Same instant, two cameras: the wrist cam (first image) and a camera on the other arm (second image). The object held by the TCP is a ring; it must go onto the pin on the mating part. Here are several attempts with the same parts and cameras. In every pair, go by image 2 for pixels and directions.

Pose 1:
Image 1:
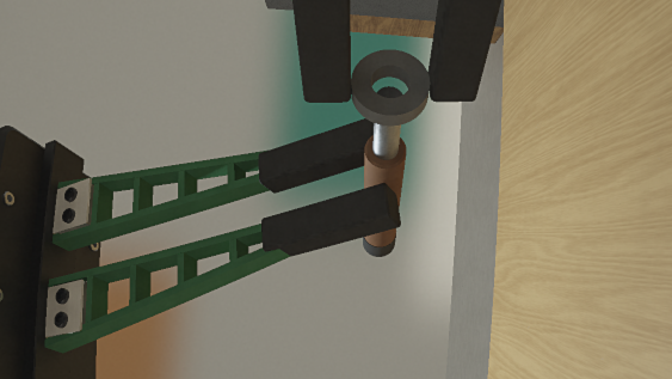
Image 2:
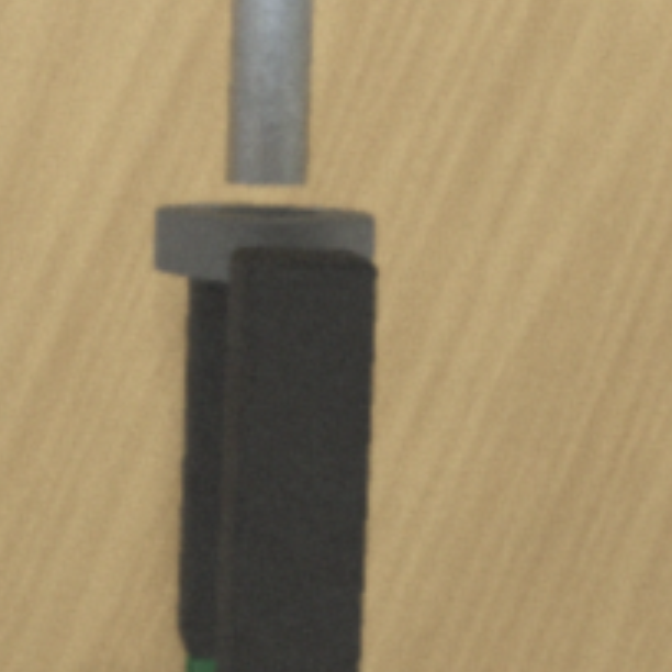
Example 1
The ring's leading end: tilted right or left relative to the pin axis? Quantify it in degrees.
0 degrees
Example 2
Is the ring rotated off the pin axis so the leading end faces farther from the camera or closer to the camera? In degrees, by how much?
0 degrees
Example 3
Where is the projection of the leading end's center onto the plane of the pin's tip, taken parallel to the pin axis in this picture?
(266, 183)
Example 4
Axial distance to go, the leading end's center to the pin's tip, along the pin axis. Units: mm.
2.1 mm

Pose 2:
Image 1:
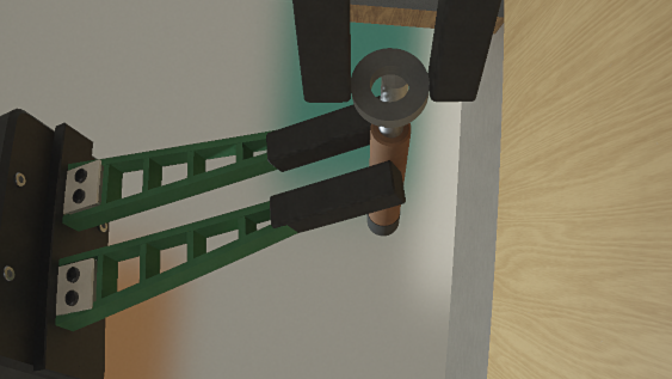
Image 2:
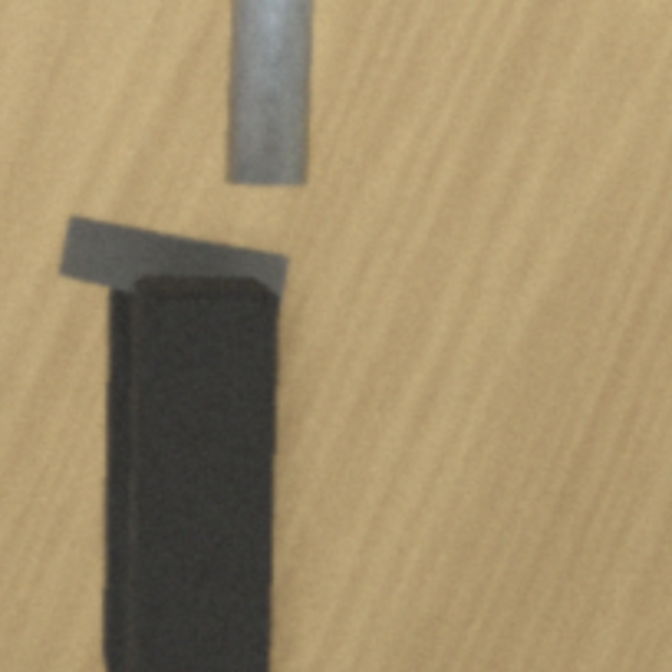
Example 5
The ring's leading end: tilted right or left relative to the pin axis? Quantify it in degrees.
9 degrees right
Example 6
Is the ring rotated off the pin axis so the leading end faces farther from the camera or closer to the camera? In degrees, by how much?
5 degrees farther
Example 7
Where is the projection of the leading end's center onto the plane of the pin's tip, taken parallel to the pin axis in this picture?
(181, 182)
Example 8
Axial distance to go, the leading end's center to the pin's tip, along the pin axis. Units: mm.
4.0 mm

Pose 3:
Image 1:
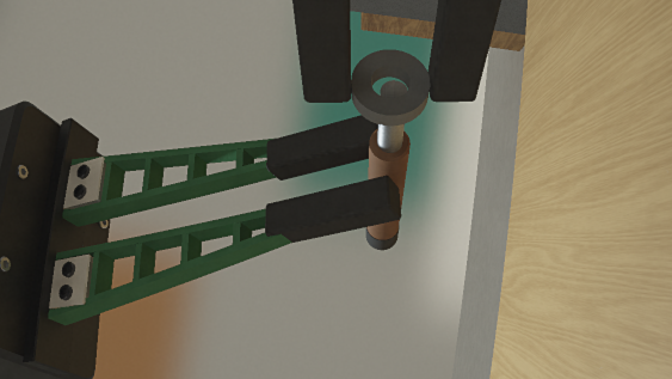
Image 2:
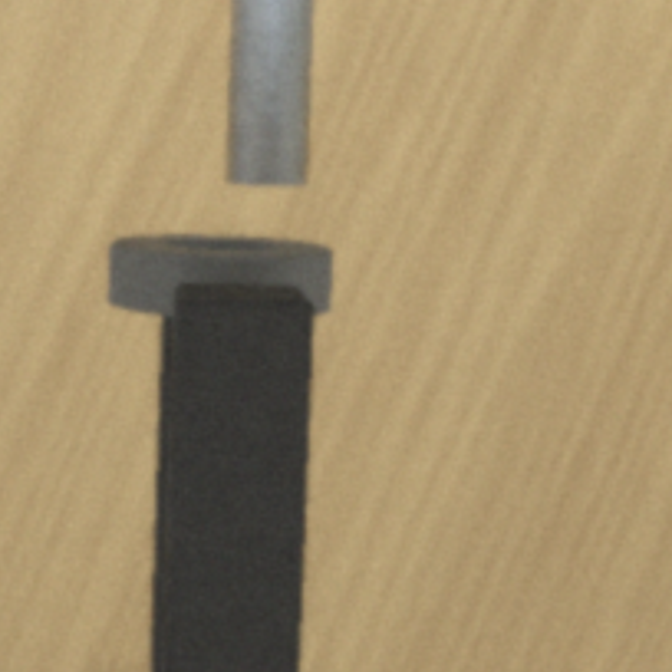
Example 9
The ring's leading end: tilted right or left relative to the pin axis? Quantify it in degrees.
0 degrees
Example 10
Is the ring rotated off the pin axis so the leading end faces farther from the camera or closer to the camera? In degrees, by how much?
0 degrees
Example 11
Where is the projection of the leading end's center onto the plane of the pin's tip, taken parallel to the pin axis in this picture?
(223, 183)
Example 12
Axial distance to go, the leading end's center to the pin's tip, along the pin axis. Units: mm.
4.7 mm

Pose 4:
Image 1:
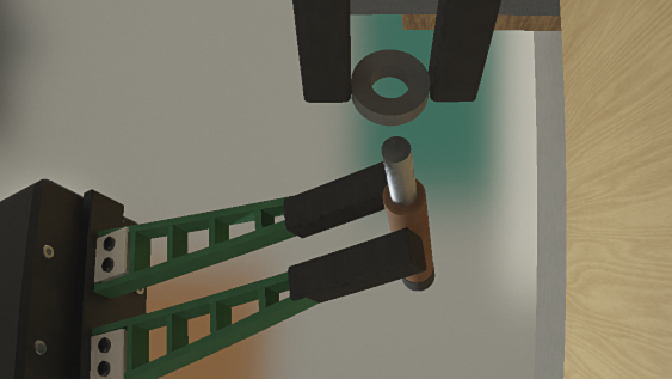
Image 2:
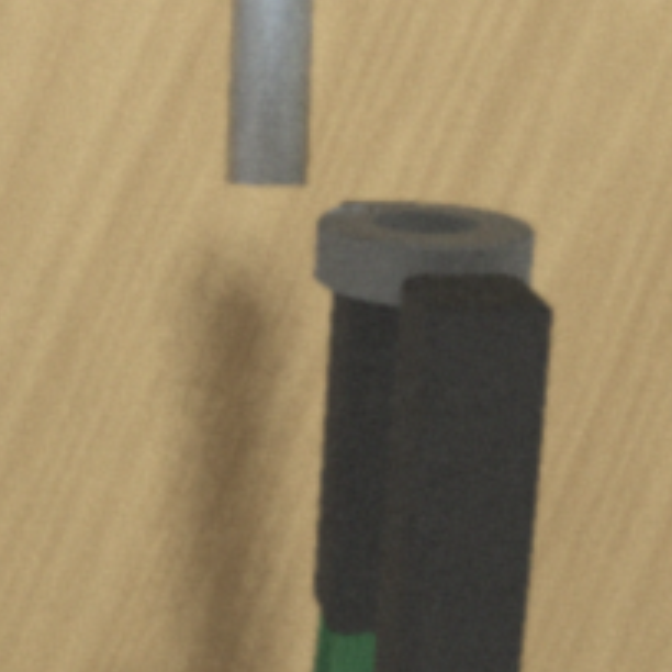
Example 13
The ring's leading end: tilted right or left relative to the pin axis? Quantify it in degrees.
1 degree right
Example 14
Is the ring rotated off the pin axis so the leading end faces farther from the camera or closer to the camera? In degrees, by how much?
7 degrees closer
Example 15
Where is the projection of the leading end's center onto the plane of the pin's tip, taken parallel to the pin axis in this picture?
(427, 187)
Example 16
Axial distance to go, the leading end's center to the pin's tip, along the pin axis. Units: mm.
2.7 mm
